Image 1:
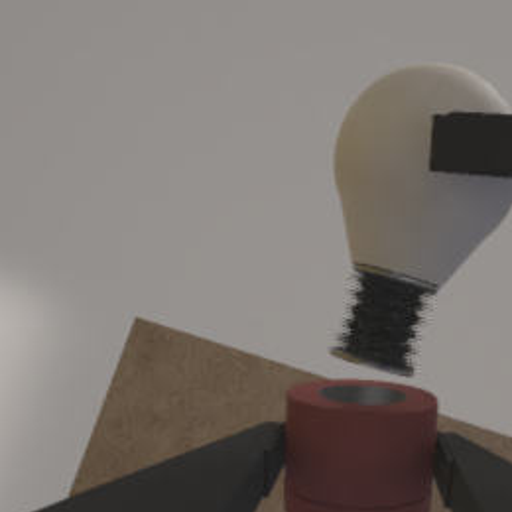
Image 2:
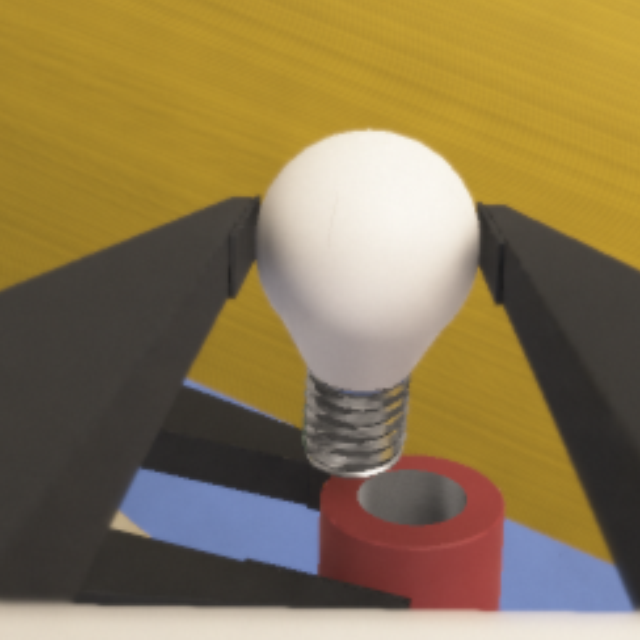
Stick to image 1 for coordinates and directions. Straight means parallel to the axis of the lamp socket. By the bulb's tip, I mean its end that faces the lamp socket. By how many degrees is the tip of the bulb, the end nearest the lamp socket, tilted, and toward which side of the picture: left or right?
13° to the left
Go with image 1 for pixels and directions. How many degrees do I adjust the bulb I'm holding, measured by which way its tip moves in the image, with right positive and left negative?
13°
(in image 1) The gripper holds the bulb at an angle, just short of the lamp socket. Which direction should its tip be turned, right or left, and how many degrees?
Right, 13 degrees
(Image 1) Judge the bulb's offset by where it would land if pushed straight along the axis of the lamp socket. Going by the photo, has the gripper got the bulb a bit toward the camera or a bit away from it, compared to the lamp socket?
A bit toward the camera, 10 mm.
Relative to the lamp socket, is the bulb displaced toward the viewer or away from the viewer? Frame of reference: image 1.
Toward the viewer
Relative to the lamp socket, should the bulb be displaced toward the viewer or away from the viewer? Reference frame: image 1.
Away from the viewer
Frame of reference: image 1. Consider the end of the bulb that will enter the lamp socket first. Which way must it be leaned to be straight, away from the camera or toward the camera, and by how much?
Away from the camera, 6°
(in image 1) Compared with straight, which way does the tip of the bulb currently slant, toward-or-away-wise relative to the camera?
Toward the camera
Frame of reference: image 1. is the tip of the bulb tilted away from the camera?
no
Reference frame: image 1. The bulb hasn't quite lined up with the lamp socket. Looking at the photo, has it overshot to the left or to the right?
It has overshot to the right.
